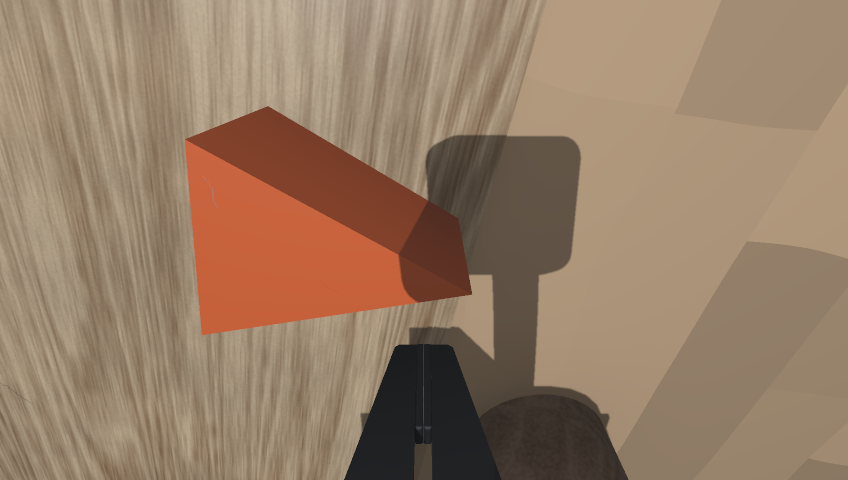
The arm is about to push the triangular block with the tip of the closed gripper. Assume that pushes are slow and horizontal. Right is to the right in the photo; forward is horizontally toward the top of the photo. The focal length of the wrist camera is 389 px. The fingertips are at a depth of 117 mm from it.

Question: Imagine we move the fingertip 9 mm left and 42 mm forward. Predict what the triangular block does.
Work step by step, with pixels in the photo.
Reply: The push goes from (423, 350) to (388, 223).
In the photo, it goes mostly up.
The center of mass is at (315, 224). Projected to the push's height, it's at (318, 219).
The push's line passes right of the center of mass.
Pushing up, right of the center of mass, turns it counterclockwise.
Answer: It slides, and turns counterclockwise by about 20° (seen from above).

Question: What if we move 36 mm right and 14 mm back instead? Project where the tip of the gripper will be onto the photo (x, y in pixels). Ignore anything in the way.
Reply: (538, 384)
